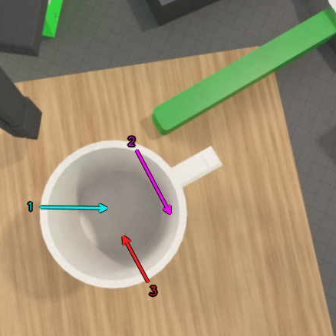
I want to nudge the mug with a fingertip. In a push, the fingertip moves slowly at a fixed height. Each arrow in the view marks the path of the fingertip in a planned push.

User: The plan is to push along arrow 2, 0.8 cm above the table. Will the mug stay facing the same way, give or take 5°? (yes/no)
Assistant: no
